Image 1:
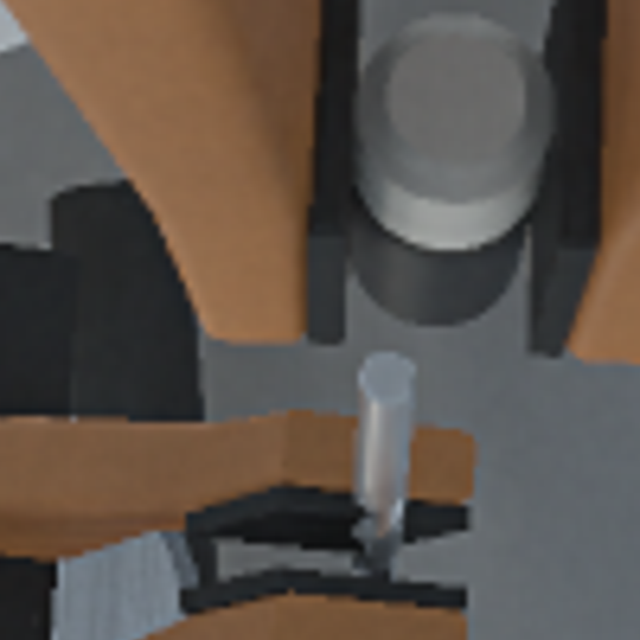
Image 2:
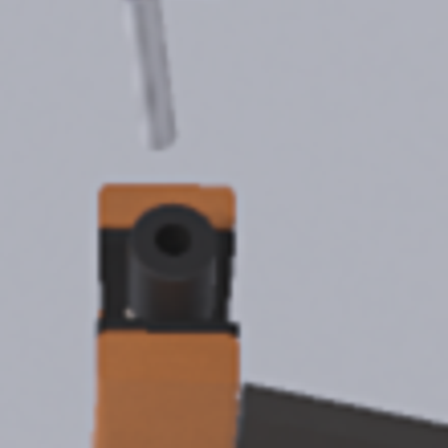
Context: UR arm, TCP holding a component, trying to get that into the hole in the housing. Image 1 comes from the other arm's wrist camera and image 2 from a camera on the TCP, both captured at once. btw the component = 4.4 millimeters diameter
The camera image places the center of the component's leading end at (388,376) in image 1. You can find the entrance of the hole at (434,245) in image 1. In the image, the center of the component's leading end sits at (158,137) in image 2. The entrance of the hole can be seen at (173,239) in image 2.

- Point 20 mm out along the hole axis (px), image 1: (423,320)
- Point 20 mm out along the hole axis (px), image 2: (177,157)
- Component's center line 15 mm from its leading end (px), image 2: (148,63)
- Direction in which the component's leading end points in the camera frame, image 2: [0.15, 0.63, 0.77]
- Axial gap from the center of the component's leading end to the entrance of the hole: 28.1 mm
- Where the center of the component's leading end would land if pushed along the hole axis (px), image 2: (155,254)
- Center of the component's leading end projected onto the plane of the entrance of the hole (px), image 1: (399,278)

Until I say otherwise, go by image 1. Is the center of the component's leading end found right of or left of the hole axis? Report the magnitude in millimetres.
Left, 2.1 mm

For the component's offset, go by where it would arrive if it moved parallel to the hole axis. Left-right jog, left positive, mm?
-2.1 mm

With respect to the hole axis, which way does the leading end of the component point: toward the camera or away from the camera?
Away

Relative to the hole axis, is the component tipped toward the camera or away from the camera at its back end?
Toward

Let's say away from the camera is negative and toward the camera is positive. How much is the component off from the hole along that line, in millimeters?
+2.5 mm

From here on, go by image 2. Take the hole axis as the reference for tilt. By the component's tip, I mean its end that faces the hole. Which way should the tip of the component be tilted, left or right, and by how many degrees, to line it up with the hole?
Left, 5 degrees

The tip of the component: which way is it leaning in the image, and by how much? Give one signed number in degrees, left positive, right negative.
-5°
